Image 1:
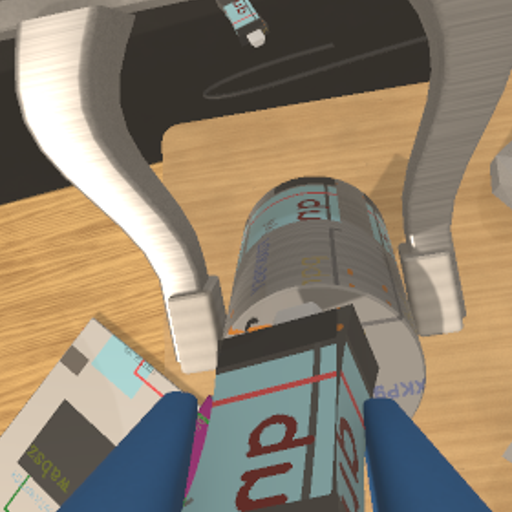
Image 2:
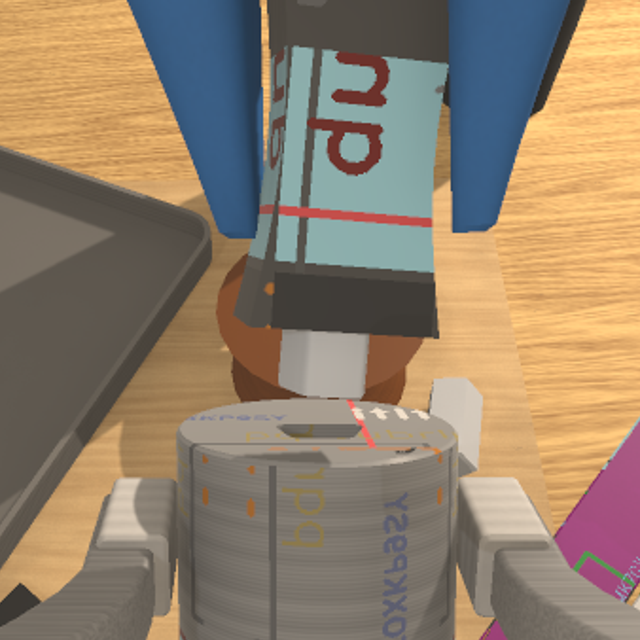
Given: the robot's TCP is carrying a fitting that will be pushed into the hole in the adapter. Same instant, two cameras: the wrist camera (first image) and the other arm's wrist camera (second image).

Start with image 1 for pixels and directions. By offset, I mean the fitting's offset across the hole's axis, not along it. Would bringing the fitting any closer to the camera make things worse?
Yes
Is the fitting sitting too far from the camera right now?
No
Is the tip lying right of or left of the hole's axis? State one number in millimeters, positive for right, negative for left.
-2.1
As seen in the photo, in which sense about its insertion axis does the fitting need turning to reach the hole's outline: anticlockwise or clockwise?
clockwise
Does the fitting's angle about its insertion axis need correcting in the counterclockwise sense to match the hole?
No.
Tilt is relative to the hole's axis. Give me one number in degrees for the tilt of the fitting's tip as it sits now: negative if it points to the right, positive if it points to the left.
-4.8°
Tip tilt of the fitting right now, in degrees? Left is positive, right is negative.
-4.8°
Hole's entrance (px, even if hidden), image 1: (315, 364)
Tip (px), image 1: (301, 322)
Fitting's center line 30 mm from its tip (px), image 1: (278, 493)
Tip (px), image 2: (326, 392)
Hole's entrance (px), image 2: (320, 431)
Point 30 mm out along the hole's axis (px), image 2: (321, 190)
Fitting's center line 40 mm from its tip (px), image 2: (360, 21)
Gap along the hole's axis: 7.6 mm
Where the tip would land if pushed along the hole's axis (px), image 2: (326, 460)
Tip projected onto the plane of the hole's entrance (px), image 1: (301, 294)
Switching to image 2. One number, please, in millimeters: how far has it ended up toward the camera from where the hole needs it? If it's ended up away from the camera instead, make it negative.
+13.6 mm
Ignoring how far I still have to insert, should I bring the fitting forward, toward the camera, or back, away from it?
I should bring it back.
